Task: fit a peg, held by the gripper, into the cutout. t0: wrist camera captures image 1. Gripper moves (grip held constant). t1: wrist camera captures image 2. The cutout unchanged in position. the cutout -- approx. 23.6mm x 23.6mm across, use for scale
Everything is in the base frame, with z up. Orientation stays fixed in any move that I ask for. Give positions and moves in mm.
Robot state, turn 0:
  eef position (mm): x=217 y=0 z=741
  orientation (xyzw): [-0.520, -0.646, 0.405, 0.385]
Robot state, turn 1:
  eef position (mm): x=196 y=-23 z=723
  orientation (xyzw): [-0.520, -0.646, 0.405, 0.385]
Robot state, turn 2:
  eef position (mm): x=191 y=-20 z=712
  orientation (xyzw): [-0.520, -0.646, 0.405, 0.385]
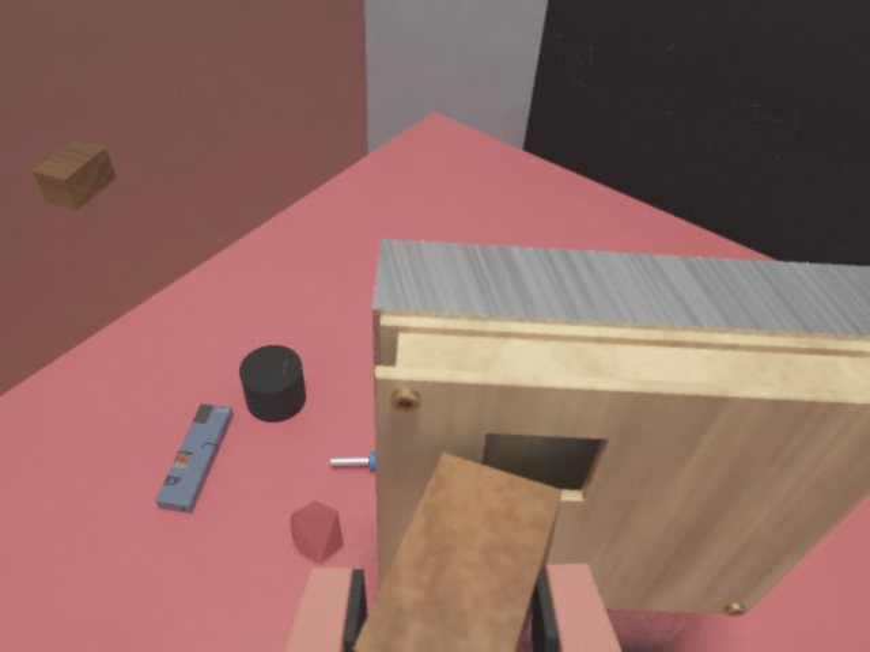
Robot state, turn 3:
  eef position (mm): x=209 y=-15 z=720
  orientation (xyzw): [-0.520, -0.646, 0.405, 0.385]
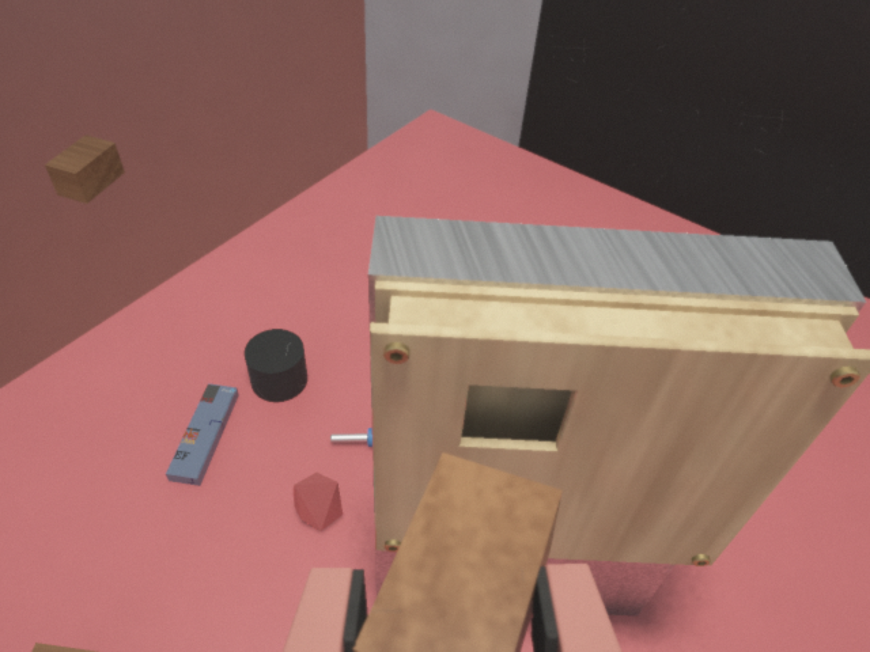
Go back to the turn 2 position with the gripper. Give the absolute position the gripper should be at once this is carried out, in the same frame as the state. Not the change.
x=191 y=-20 z=712

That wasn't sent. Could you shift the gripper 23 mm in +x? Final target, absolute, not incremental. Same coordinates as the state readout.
x=232 y=-15 z=720
